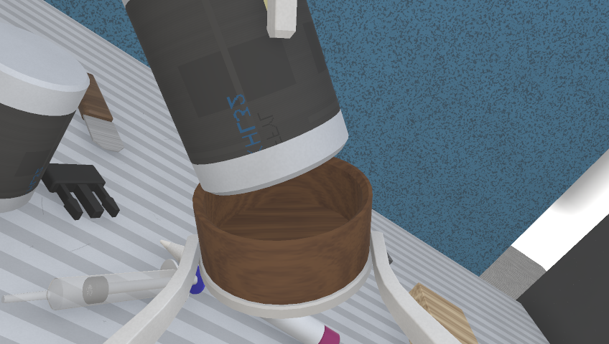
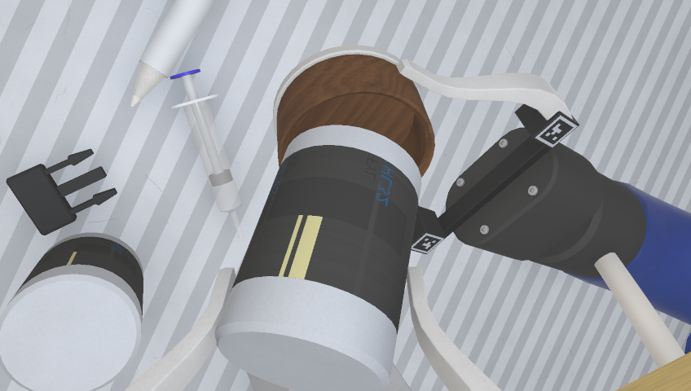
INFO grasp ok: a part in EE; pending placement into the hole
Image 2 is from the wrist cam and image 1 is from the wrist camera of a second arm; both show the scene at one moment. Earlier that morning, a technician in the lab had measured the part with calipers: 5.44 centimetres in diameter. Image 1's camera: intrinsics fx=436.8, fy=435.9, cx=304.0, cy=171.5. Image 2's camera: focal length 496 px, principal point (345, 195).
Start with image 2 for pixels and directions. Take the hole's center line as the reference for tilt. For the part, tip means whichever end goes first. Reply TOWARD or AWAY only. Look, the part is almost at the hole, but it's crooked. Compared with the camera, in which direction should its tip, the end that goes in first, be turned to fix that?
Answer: AWAY

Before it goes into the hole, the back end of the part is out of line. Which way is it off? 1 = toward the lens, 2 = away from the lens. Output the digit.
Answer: 2

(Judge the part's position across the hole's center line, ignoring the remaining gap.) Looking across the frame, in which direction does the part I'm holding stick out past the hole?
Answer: To the left.

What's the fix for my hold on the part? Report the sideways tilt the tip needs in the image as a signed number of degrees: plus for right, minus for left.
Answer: -20°

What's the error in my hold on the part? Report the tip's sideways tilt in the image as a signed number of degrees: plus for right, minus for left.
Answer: 20°
